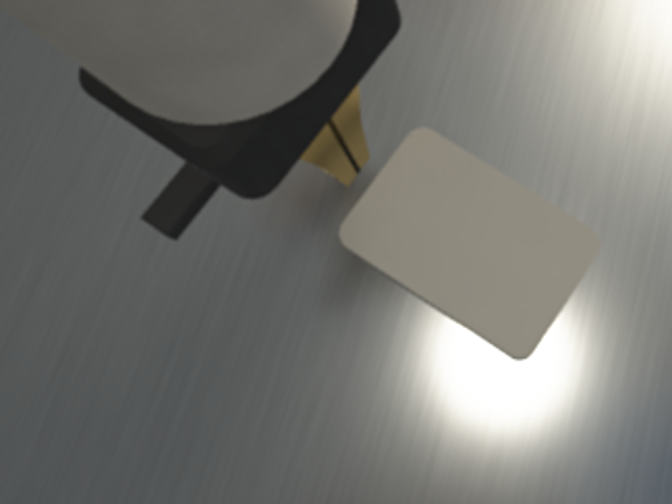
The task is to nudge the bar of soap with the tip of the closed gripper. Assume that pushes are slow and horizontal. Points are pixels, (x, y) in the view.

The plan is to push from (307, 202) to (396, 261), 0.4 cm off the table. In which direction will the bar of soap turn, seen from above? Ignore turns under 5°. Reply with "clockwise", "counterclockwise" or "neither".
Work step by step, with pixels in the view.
In the view, it goes mostly right.
The center of mass is at (471, 245). Projected to the push's height, it's at (473, 250).
The push's line passes below the center of mass.
Pushing right, below the center of mass, turns it counterclockwise.
Answer: counterclockwise
